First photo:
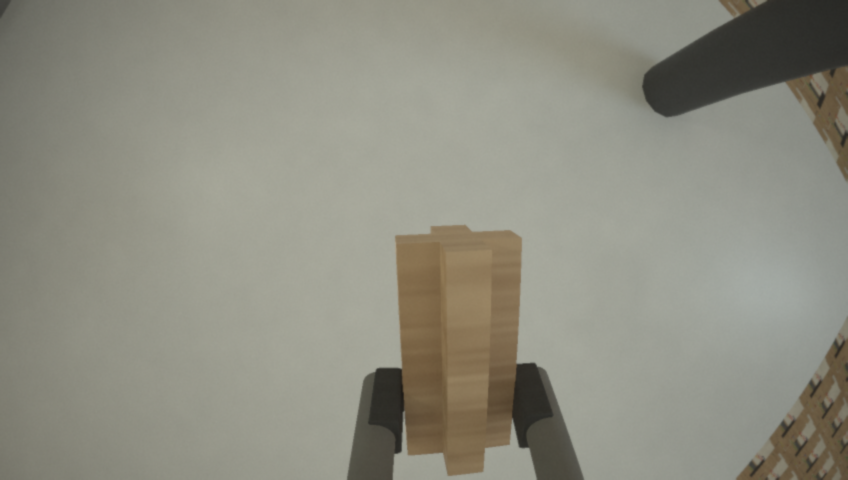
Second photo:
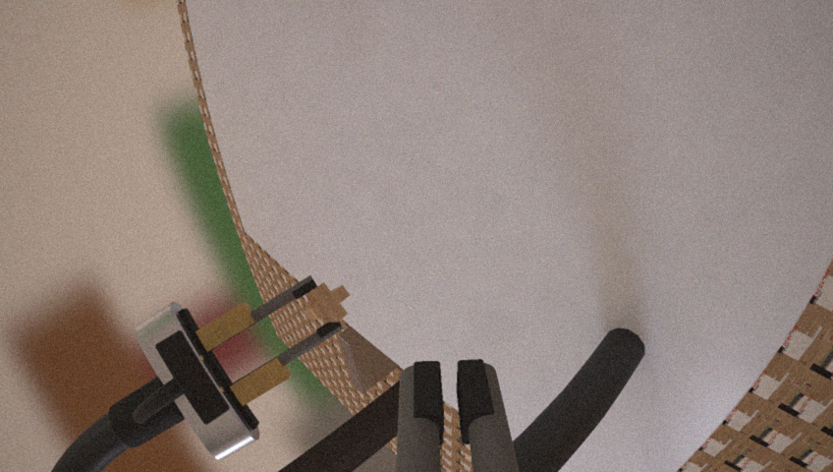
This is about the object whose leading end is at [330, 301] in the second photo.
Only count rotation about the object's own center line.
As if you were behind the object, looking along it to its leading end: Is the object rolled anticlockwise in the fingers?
no
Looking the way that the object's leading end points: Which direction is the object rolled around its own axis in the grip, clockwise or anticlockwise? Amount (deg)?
clockwise, 6°
